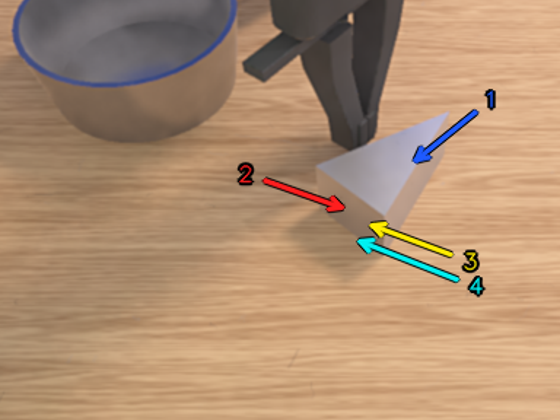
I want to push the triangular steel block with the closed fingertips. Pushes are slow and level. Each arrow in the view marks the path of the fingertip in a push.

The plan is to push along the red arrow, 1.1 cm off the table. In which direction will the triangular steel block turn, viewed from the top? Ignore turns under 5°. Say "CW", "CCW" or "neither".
CCW
